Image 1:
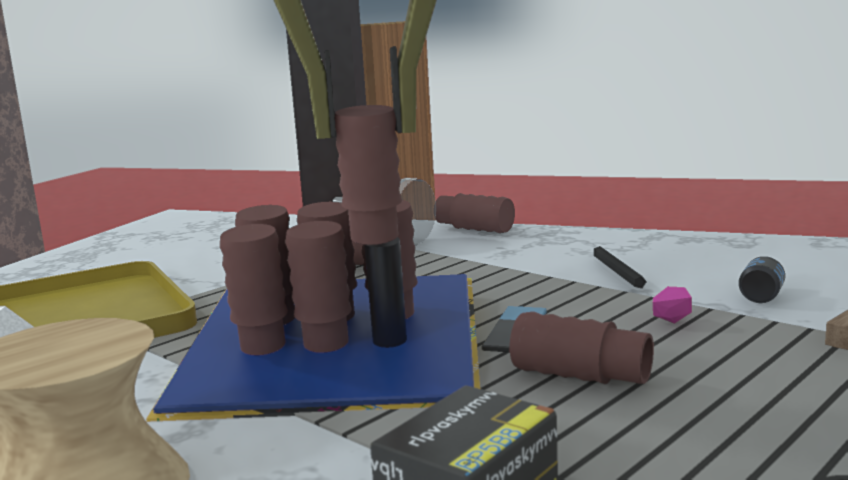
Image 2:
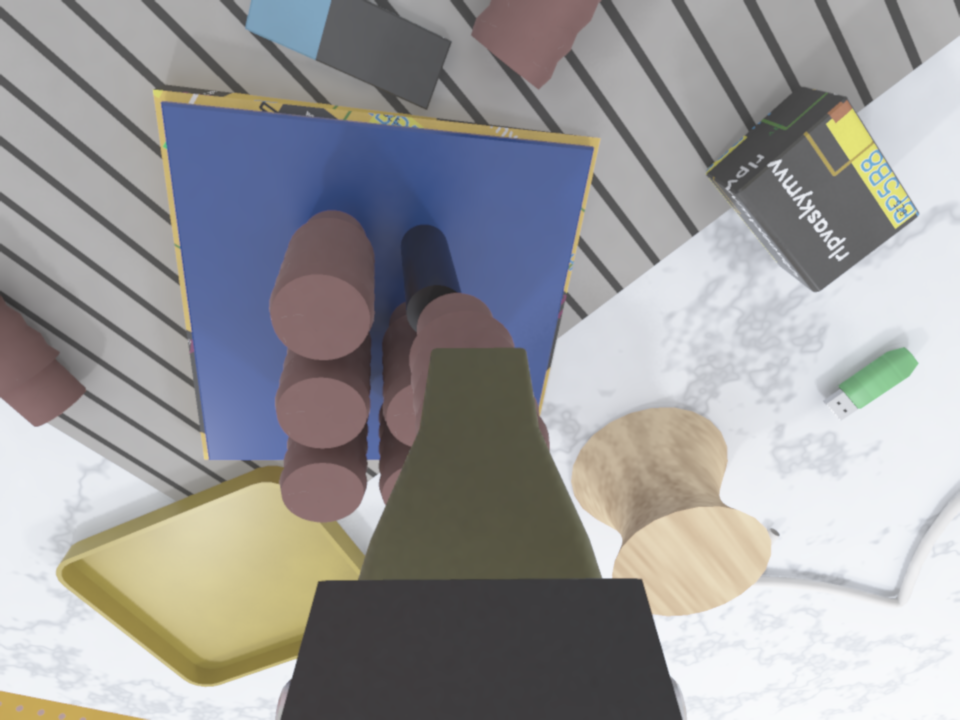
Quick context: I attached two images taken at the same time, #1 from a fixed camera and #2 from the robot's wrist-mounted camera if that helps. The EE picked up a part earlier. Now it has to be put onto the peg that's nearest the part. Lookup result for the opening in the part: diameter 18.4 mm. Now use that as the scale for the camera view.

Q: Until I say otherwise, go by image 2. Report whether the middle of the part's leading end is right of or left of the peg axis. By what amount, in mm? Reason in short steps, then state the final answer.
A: Leading end at [455, 327], peg at [436, 312]
Gap along the axis ≈ 4.2 mm
Pushed straight on, it lands at [454, 321]
Its miss has a component of 15.6 px right
Scale that way ≈ 3.46 px/mm
Offset = 15.6 / 3.46 = 4.5 mm
So: 4.5 mm right
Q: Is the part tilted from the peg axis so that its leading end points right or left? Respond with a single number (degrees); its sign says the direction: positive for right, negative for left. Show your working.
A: Leading end at [455, 327]
10 mm back along its center line: [459, 345]
If it were straight, that would be at [459, 345]
The difference has a component of 0.0 px left
At about 3.69 px/mm, that's 0.0 / 3.69 = 0.0 mm
Its tail end leans asin(0.0 / 10) = 0° that way
So: 0
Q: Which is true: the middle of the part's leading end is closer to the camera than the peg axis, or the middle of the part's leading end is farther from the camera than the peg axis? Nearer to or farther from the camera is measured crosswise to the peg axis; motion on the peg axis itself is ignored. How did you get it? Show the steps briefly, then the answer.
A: Image 2: leading end at [455, 327], peg at [436, 312]
Image 1: leading end at [374, 236], peg at [381, 241]
Let g be the gap along the axis, d the offset away from image 2's camera, and s the offset to the right in image 2
s ≈ 4.5 mm
In image 2 it looks 5.4 mm out along the axis: 0.46 g + 0.89 d - 0.03 s = 5.4
In image 1 it looks 2.3 mm out along the axis: 0.94 g - 0.06 d - 0.33 s = 2.3
Solving: g = 4.3 mm, d = 4.0 mm
So: Farther
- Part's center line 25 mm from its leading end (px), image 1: [370, 184]
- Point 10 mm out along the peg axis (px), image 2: [439, 328]
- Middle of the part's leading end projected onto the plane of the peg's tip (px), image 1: [375, 245]
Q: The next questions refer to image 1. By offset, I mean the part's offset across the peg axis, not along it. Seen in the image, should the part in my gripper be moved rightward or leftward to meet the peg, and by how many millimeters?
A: Rightward, 3.2 mm
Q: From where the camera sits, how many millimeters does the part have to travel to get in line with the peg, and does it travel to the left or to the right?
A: 3.2 mm, to the right
